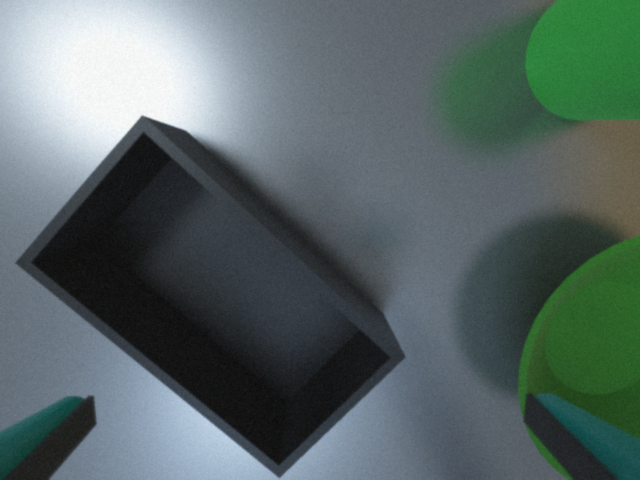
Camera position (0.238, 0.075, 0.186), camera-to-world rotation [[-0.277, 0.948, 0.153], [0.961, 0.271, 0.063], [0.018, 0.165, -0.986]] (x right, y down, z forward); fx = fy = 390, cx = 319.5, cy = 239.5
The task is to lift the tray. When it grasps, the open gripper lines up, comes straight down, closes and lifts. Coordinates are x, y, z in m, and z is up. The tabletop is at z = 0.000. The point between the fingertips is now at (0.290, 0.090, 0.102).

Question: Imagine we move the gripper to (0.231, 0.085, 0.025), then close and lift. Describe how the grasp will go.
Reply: A finger hits the tray on the way in.

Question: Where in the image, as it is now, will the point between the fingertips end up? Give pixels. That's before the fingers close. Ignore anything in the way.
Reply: (340, 164)

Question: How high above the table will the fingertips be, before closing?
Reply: 0.025 m

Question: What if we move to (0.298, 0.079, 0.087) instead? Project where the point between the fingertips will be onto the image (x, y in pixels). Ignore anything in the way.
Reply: (267, 391)

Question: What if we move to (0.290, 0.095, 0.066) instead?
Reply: (329, 346)
